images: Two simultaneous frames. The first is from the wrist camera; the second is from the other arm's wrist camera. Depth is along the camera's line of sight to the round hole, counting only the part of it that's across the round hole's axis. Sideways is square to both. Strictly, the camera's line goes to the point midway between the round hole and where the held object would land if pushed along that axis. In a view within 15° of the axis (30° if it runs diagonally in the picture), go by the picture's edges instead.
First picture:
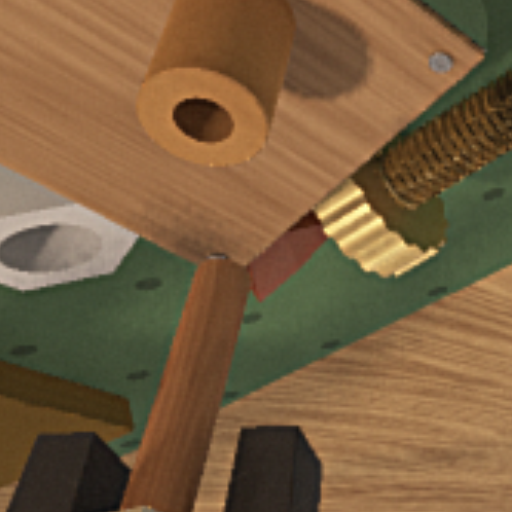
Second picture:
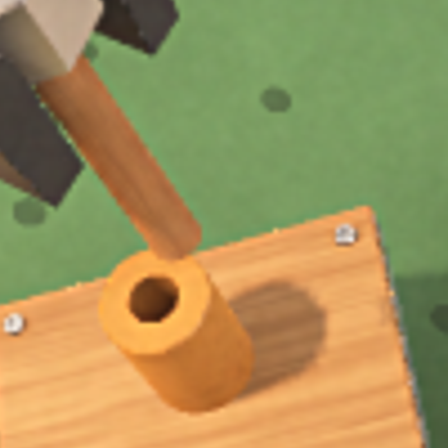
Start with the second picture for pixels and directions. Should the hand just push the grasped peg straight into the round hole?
Not yet. Tilt the grasped peg's tail end 7° toward the viewer, pivoting on its tip. Shift the grasped peg 8.3 mm to the left and 8.2 mm away from the viewer. Then guide it straight in.
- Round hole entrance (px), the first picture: (203, 120)
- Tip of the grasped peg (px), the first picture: (223, 278)
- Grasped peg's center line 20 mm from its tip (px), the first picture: (195, 378)
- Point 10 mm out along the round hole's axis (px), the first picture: (189, 165)
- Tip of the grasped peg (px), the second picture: (177, 239)
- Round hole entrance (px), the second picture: (153, 298)
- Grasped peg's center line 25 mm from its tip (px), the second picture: (107, 140)
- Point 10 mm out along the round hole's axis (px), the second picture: (133, 271)
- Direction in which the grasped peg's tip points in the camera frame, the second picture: [0.44, 0.58, 0.69]
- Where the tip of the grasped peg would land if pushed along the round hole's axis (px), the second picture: (220, 304)
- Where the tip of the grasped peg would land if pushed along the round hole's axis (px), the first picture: (251, 172)

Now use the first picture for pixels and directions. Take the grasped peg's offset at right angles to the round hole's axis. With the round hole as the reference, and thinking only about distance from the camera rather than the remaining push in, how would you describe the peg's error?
Further from the camera than the target

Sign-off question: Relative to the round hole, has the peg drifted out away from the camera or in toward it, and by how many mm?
Out away from the camera, 7.7 mm

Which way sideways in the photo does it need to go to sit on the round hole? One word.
left

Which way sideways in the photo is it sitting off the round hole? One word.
right
